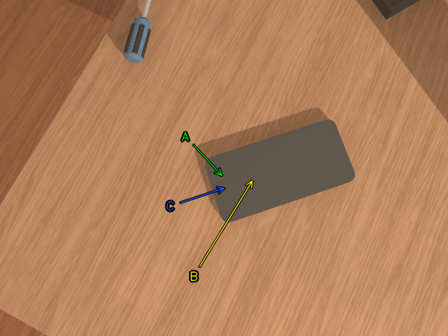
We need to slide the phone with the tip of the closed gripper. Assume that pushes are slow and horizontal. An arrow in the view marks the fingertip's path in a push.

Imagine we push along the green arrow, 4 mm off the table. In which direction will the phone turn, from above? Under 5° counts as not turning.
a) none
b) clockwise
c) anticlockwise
c
